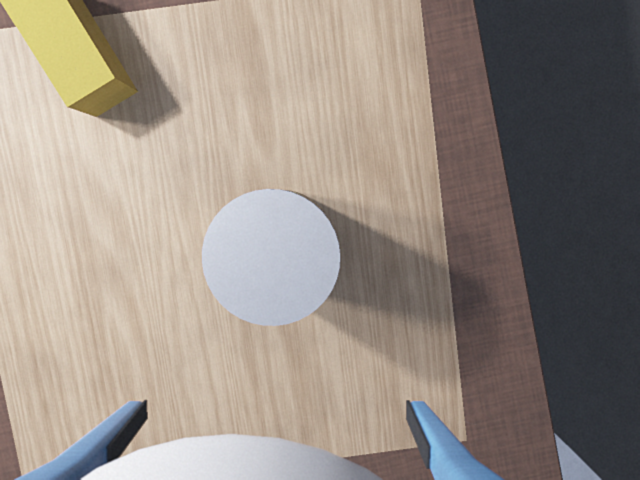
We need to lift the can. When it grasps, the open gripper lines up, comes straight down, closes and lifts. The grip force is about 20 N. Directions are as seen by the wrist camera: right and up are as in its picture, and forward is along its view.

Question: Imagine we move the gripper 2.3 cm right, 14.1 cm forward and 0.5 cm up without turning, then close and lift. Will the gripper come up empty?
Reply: Yes.

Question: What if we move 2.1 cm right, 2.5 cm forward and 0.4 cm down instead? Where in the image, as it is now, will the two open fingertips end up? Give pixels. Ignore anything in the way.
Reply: [233, 394] and [451, 394]

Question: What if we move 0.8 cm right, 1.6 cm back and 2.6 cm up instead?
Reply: [156, 332] and [447, 333]

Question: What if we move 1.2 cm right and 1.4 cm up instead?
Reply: [187, 362] and [445, 362]

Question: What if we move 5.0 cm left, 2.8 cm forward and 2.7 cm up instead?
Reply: [38, 303] and [254, 304]

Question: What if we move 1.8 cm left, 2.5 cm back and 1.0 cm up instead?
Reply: [35, 404] and [350, 404]

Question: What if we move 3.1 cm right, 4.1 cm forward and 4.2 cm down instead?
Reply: [268, 479] and [466, 478]

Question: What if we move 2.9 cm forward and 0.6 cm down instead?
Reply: [177, 396] and [391, 396]
